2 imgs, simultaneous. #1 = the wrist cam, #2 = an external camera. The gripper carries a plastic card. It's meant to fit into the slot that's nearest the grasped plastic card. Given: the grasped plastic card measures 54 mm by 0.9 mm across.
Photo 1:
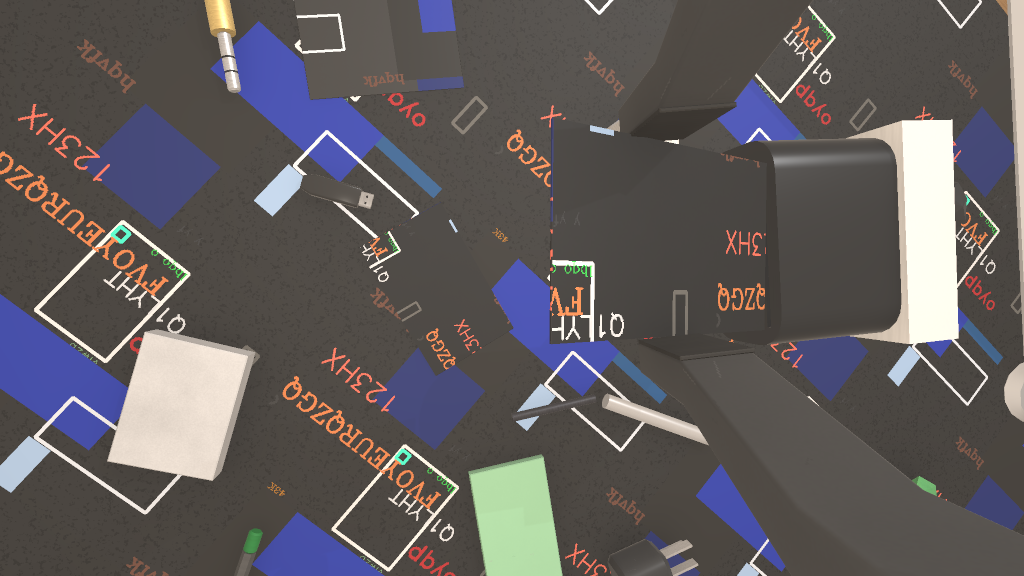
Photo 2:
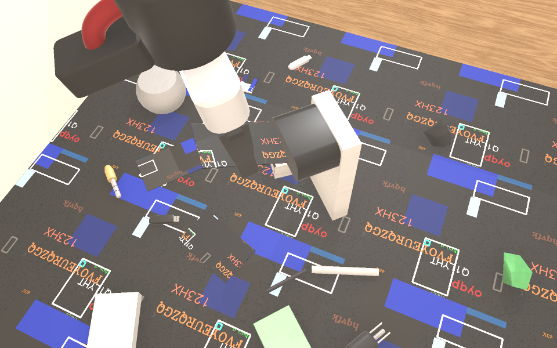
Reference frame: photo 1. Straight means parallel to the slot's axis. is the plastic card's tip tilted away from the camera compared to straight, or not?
yes
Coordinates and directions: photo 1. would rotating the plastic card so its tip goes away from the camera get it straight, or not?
no
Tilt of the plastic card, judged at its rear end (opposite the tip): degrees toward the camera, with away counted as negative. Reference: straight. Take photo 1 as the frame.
21°
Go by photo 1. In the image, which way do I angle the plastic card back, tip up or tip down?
Tip up
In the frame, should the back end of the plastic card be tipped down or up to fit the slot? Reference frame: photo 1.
down
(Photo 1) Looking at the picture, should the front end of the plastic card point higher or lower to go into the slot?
higher
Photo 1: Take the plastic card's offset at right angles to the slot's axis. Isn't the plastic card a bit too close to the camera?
Yes
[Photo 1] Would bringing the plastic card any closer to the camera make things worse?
Yes
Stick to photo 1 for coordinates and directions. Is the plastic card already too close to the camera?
Yes
